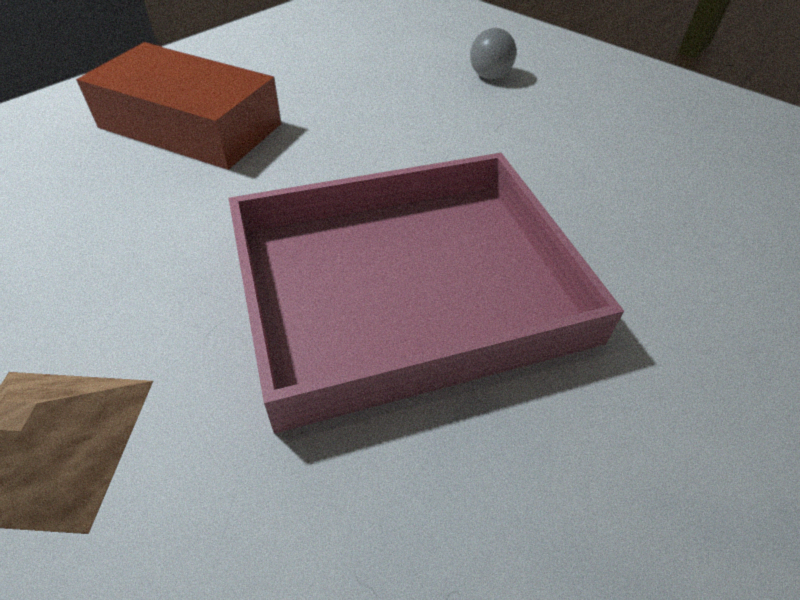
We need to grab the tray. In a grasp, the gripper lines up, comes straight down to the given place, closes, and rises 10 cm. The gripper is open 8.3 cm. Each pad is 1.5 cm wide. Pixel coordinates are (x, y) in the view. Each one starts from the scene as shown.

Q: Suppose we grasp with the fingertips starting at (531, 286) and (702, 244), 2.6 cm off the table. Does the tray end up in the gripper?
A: No

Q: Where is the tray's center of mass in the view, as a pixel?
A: (407, 274)

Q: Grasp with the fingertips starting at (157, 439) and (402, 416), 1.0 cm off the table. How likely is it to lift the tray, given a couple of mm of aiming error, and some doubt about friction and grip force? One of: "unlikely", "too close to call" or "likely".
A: unlikely

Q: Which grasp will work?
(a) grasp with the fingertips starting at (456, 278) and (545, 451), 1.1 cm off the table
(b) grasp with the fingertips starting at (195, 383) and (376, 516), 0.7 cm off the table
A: (a)

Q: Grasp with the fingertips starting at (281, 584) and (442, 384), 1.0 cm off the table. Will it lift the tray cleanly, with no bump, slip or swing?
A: No.

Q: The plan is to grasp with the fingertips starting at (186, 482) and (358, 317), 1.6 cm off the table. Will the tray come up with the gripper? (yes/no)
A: yes

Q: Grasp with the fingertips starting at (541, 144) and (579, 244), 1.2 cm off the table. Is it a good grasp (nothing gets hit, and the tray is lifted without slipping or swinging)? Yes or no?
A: No

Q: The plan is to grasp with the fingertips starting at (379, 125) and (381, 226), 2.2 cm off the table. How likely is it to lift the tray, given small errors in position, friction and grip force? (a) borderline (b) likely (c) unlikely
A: a
